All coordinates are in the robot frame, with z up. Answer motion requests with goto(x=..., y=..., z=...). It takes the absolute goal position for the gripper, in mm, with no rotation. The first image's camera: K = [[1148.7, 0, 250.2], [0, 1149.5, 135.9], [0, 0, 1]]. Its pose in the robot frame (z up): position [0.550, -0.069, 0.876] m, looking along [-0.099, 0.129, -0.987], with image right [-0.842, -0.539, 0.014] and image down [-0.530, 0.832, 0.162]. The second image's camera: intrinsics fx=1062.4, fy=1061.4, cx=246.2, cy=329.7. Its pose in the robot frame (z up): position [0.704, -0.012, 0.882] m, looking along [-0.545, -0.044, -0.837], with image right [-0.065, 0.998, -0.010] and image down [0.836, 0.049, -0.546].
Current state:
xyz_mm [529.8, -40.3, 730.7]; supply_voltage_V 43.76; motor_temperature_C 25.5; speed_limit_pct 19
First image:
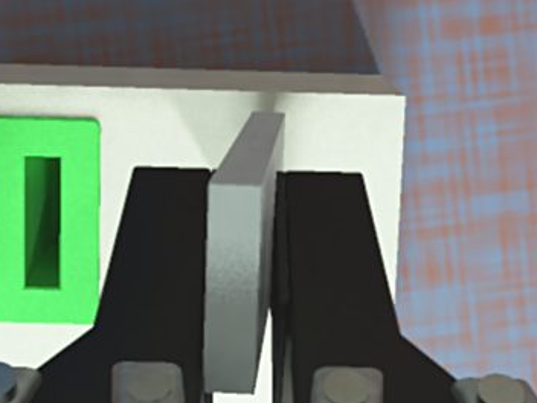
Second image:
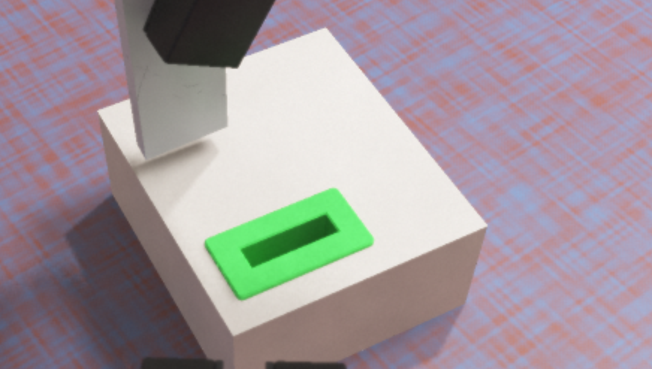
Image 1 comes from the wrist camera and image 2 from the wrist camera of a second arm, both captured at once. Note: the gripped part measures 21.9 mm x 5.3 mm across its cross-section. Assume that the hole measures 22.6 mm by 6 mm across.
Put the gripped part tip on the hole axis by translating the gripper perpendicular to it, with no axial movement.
goto(x=556.9, y=-13.2, z=730.7)

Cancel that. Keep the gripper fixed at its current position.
goto(x=529.8, y=-40.3, z=730.7)

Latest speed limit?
19%
